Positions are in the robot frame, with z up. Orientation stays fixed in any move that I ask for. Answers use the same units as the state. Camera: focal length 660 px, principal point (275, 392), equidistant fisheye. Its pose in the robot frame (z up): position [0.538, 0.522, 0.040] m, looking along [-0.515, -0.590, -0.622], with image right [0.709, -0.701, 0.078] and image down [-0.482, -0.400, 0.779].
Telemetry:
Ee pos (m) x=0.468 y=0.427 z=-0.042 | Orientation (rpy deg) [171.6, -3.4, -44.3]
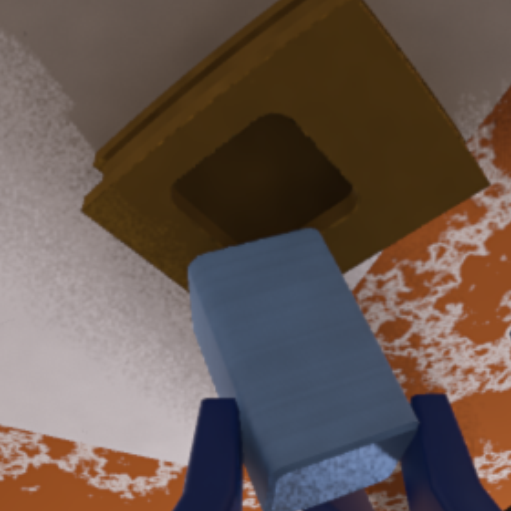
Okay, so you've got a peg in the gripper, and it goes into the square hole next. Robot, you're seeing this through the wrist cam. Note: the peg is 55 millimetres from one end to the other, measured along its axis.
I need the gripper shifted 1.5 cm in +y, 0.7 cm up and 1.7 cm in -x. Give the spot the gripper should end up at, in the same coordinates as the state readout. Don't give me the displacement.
x=0.451 y=0.442 z=-0.035

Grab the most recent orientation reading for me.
[171.6, -3.4, -44.3]

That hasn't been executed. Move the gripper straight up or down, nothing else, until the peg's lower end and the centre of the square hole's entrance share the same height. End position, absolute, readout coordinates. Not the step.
x=0.468 y=0.427 z=-0.055
